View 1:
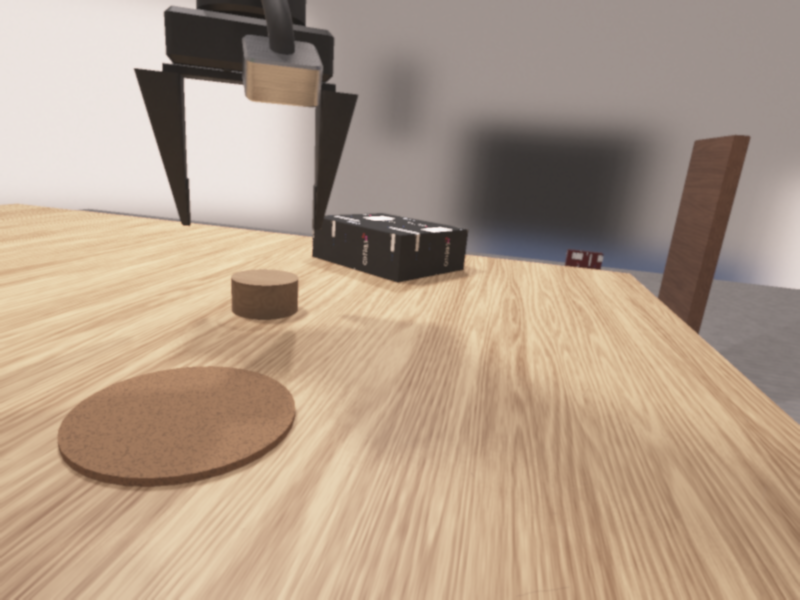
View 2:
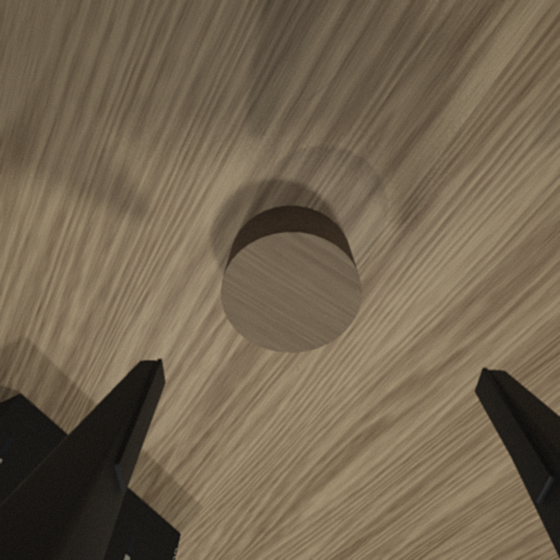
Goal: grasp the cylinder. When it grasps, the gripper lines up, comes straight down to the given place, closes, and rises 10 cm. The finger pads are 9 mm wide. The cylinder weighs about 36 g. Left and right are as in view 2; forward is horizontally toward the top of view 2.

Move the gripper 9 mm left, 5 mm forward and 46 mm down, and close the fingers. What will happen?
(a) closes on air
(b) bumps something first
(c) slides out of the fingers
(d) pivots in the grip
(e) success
e
